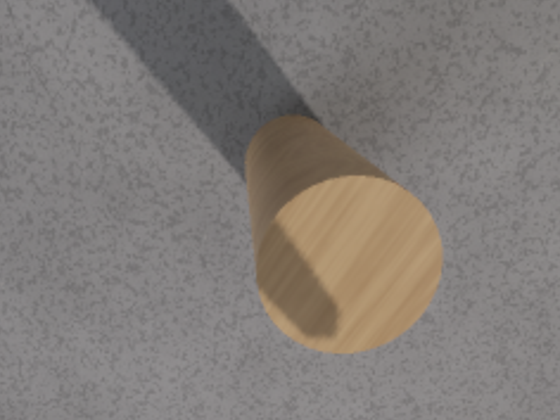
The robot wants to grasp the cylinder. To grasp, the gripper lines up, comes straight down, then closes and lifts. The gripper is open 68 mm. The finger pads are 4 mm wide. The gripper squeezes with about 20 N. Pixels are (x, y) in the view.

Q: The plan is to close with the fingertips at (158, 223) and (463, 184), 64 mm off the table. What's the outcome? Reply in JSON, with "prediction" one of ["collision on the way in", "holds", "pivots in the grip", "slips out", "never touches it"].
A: {"prediction": "holds"}
